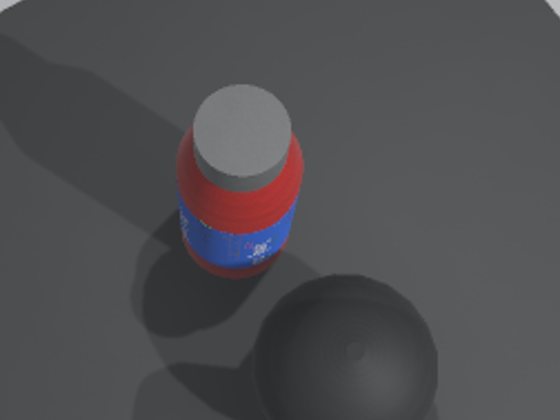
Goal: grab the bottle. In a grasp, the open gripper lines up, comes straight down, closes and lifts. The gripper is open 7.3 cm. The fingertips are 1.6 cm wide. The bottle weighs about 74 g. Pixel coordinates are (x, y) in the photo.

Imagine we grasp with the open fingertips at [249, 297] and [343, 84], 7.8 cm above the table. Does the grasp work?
No.
